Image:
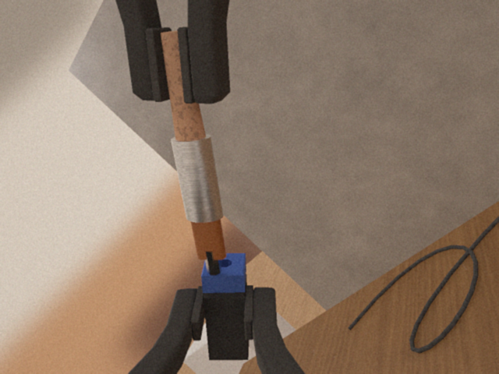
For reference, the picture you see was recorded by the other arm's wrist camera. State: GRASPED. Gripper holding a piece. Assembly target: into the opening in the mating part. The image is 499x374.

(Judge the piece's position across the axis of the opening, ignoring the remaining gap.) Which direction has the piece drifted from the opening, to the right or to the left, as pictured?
It has drifted to the left.
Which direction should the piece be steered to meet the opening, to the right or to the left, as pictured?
It should be steered to the right.
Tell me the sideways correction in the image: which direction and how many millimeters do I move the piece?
Right, 3 mm
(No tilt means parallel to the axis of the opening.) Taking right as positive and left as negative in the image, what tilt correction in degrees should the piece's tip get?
-5°
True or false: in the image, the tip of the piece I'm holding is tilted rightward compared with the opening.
True
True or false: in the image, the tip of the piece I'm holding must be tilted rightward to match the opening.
False
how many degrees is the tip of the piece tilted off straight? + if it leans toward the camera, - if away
-2°
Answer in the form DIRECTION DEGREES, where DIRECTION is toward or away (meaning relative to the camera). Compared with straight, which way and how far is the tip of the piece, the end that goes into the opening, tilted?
away 2
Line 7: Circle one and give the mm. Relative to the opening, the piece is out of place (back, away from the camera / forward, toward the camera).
Forward, toward the camera, 6 mm
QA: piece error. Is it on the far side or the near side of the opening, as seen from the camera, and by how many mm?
Near side, 6 mm
